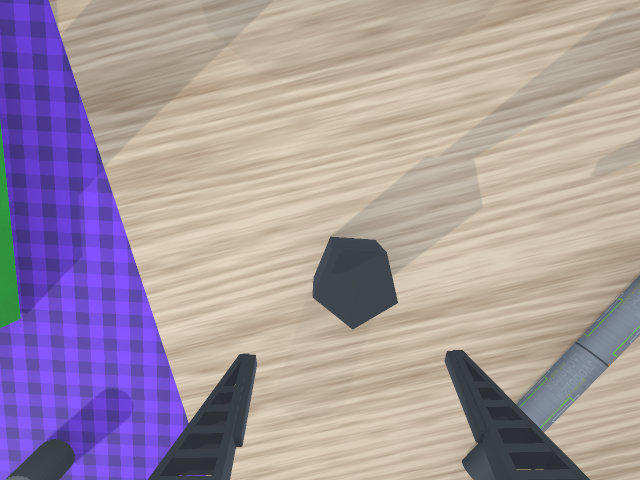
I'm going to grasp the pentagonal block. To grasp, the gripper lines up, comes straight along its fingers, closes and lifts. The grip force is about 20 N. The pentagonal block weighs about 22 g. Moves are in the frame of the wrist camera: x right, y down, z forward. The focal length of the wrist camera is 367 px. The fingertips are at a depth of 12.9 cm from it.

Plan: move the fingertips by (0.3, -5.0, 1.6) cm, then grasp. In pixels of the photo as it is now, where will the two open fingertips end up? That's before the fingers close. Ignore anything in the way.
(272, 218) and (439, 215)

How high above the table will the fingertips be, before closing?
3.0 cm

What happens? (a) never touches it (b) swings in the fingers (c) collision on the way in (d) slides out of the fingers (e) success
a

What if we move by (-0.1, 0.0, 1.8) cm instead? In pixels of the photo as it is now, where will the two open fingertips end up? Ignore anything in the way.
(262, 345) and (427, 342)

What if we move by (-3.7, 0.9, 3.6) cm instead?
(188, 352) and (336, 350)
